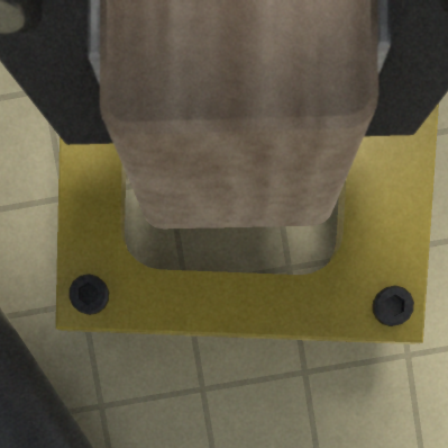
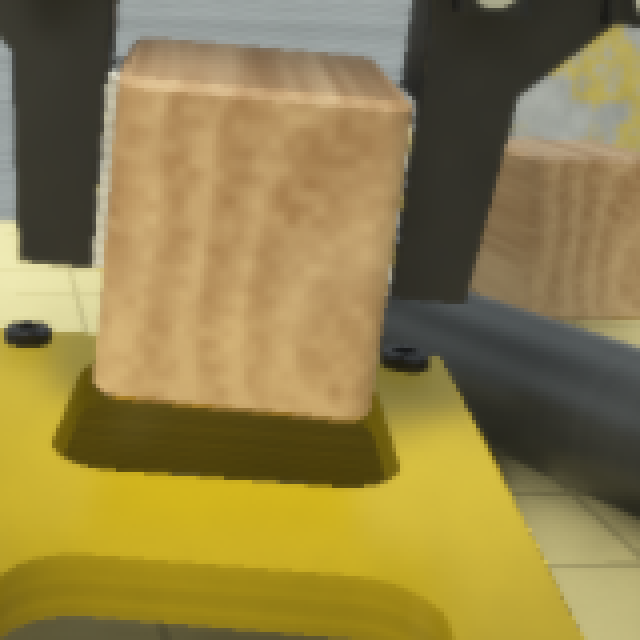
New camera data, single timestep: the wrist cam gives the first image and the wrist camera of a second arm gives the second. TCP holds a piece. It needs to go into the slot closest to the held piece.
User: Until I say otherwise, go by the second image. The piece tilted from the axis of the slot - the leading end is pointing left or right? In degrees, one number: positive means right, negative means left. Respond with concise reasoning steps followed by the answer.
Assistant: Leading end at (228, 358)
30 mm back along its center line: (257, 87)
If it were straight, that would be at (242, 83)
The difference has a component of 15.8 px right
At about 9.69 px/mm, that's 15.8 / 9.69 = 1.6 mm
Its top leans asin(1.6 / 30) = 3° that way, so its leading end points left
Answer: -3
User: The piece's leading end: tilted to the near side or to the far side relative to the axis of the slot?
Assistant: Far side
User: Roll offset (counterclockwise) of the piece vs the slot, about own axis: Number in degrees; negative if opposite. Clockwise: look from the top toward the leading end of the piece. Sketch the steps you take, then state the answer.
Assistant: Across its leading end, its midline runs from (109, 346) to (348, 370)
Matched to the slot, that would run from (109, 344) to (348, 372)
So it's rolled about 2° counterclockwise
Answer: 2
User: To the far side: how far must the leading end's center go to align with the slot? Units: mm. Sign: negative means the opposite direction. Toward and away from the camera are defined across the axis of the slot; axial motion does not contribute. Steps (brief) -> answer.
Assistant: The second image: leading end at (228, 358), slot at (225, 414)
The first image: leading end at (237, 134), slot at (234, 157)
Let g be the gap along the axis, d the offset away from the second image's camera, and s the offset to the right in the second image
s ≈ 0.0 mm
In the second image it looks 5.9 mm out along the axis: 0.94 g + 0.35 d = 5.9
In the first image it looks 3.1 mm out along the axis: 0.3 g - 0.95 d - 0.1 s = 3.1
Solving: g = 6.7 mm, d = -1.1 mm
Answer: 1.1
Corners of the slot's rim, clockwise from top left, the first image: (125, 36), (353, 44), (340, 276), (119, 268)
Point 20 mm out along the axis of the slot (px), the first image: (241, 106)
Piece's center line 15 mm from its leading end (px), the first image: (237, 80)
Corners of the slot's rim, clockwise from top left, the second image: (87, 355), (371, 374), (408, 492), (41, 465)
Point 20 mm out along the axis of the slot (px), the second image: (234, 237)
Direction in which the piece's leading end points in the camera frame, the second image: [-0.08, 0.97, 0.24]
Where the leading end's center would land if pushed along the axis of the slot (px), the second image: (225, 418)
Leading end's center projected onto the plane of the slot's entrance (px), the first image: (235, 150)
